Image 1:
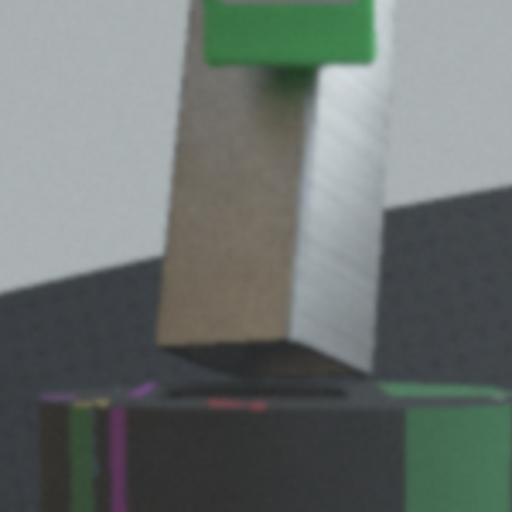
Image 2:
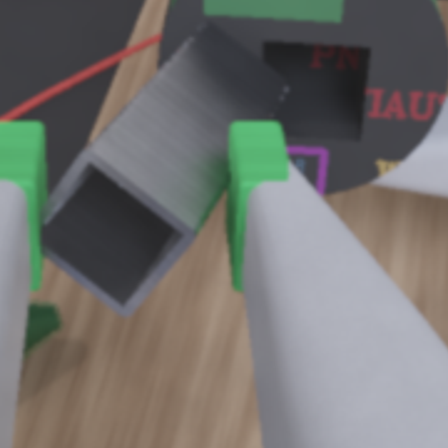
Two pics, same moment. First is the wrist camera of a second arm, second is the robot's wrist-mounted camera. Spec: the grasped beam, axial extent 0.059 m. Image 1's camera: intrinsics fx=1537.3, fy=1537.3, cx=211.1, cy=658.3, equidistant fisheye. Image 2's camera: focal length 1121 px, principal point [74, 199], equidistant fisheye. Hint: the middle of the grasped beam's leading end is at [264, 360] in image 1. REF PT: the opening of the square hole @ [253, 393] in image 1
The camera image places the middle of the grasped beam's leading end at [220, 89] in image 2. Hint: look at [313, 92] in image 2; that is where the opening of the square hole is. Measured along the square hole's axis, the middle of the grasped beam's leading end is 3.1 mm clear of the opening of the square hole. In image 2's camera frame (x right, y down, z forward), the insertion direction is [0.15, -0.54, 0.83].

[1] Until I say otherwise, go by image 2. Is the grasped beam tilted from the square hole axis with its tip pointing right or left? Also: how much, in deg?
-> right, 13°
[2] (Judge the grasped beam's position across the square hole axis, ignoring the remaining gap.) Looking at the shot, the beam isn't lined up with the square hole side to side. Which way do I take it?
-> Right
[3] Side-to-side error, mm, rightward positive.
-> -17.7 mm
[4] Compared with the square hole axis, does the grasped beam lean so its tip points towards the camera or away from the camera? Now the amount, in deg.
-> away, 6°
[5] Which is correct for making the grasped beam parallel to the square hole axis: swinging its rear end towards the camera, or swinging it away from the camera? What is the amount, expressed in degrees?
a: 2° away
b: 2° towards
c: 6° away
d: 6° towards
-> c
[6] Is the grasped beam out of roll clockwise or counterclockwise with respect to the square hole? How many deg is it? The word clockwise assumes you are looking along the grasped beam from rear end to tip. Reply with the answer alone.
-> clockwise, 31°
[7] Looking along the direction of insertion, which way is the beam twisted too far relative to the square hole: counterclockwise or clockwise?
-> clockwise
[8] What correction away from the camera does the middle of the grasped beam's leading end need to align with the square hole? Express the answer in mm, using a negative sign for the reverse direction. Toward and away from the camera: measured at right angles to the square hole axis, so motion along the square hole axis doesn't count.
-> 1.9
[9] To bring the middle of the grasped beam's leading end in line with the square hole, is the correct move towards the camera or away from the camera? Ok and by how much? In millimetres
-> away, 1.9 mm
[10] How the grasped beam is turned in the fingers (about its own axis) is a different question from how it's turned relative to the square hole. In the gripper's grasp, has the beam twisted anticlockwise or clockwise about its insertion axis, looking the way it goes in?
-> Clockwise
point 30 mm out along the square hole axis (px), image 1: [251, 122]
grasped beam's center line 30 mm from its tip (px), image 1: [283, 130]
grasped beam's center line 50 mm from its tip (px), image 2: [129, 207]
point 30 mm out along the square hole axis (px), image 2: [318, 175]
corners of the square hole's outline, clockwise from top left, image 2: [263, 40], [371, 47], [360, 141], [257, 135]
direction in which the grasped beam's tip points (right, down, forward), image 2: [0.38, -0.44, 0.81]
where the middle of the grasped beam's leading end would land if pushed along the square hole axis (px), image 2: [220, 81]
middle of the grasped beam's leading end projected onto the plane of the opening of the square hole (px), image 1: [264, 385]
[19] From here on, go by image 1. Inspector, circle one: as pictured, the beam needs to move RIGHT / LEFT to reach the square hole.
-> Left
